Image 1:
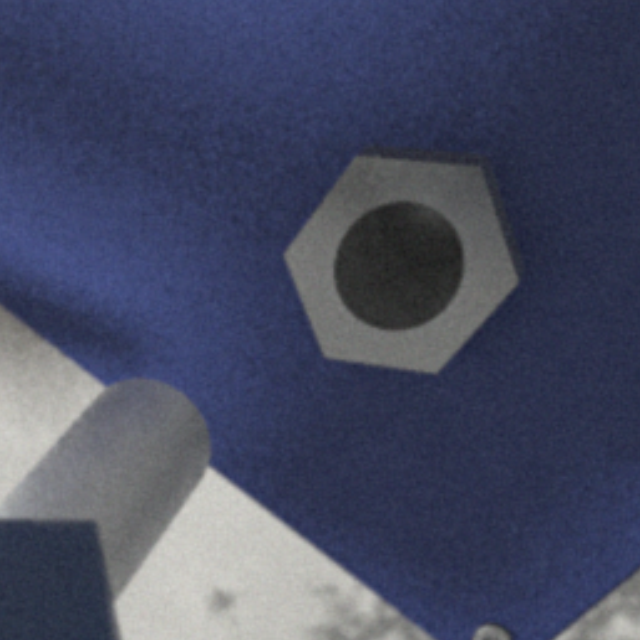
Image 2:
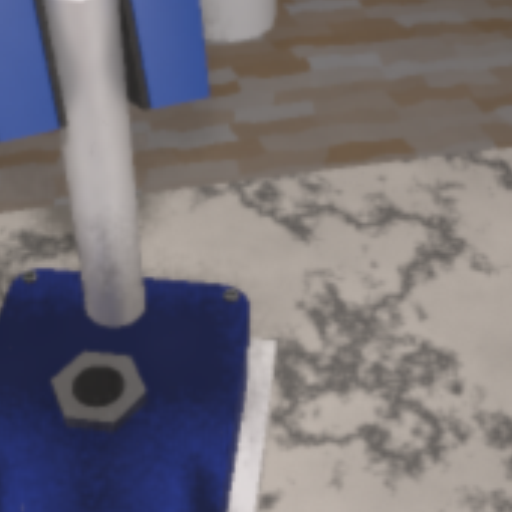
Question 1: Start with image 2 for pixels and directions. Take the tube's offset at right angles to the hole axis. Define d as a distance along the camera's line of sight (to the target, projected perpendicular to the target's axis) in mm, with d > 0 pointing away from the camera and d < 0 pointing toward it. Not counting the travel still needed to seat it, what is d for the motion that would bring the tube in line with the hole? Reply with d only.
12
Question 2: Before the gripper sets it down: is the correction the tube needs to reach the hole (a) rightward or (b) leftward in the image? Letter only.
b
